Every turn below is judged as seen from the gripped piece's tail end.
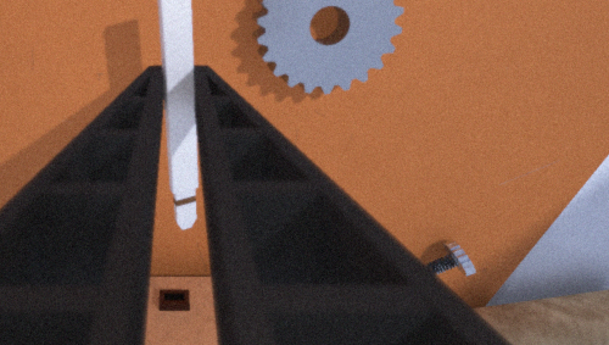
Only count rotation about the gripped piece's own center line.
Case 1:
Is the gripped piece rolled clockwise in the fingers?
No
